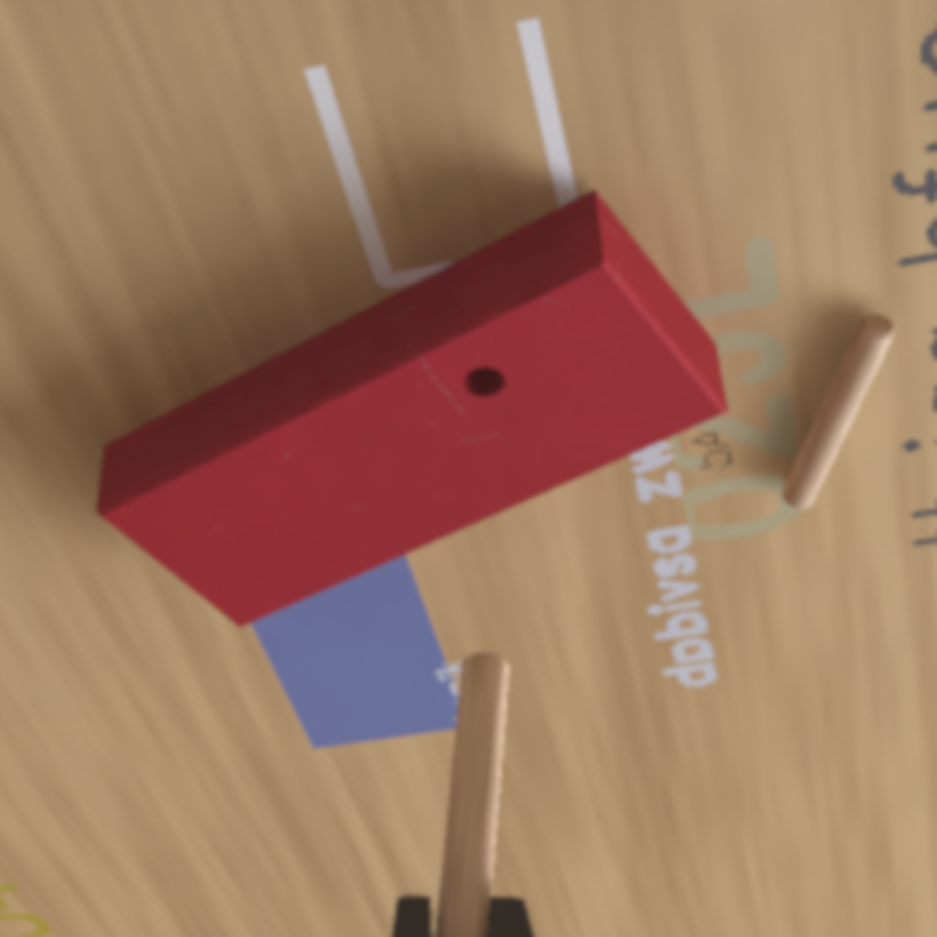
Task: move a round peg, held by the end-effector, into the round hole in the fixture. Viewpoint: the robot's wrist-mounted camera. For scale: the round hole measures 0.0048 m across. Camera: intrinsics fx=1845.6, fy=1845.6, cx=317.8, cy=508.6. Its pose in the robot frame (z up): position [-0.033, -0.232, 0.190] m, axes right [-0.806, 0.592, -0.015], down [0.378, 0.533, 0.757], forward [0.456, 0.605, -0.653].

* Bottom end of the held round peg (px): (485, 663)
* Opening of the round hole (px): (484, 382)
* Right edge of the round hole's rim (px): (505, 380)
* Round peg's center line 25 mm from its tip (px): (462, 916)
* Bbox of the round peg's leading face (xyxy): [466, 651, 504, 674]
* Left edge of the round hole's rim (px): (463, 383)
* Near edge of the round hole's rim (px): (483, 367)
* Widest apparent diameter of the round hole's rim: 42 px
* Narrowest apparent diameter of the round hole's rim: 29 px
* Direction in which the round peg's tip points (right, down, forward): [0.13, -0.75, 0.65]
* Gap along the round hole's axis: 53 mm

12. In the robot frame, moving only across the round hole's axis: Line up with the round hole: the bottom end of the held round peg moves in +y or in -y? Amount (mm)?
+y, 17 mm

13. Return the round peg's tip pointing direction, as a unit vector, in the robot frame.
[-0.09, 0.07, -0.99]

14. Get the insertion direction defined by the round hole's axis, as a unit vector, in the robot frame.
[0.00, 0.00, -1.00]

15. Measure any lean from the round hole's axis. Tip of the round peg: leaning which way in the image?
Right

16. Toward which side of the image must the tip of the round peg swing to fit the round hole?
Left

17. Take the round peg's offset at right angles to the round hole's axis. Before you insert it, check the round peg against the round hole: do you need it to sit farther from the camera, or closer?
Farther

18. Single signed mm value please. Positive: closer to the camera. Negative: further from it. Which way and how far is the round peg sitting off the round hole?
18

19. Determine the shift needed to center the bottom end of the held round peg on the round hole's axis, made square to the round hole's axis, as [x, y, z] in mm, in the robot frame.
[8.0, 16.7, 0.0]
